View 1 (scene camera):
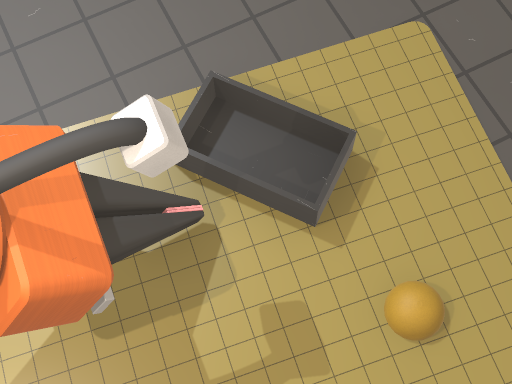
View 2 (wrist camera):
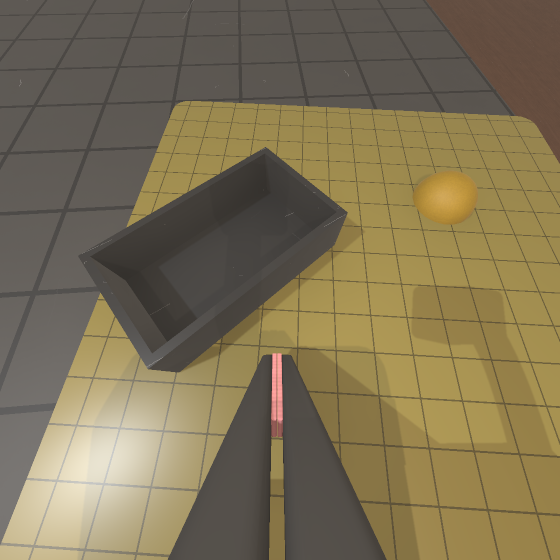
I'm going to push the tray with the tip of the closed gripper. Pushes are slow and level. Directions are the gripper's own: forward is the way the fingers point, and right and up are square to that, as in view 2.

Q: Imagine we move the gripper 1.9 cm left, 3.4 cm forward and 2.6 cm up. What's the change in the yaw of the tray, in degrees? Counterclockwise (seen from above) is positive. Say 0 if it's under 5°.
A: 0
